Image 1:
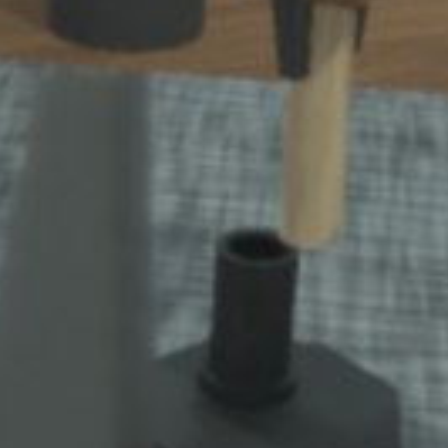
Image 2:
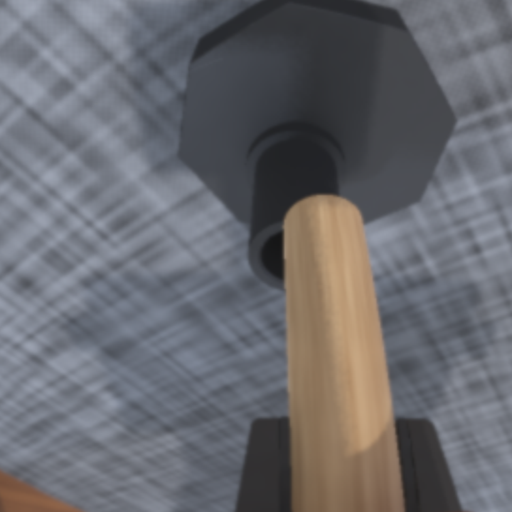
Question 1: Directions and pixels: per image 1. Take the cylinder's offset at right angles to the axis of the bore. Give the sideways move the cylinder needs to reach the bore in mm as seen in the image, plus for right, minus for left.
-10.2 mm
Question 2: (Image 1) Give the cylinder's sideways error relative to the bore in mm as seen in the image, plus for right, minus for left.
+10.2 mm
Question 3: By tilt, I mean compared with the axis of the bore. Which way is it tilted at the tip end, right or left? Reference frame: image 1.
right
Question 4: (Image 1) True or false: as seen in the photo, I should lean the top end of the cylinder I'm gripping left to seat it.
False
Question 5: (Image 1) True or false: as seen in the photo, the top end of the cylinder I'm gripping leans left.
True
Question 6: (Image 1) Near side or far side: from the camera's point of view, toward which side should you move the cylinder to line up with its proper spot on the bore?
Far side
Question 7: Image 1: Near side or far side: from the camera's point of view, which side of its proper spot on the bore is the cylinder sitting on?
Near side
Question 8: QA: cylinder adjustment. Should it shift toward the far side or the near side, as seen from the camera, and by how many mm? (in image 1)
Far side, 11.1 mm
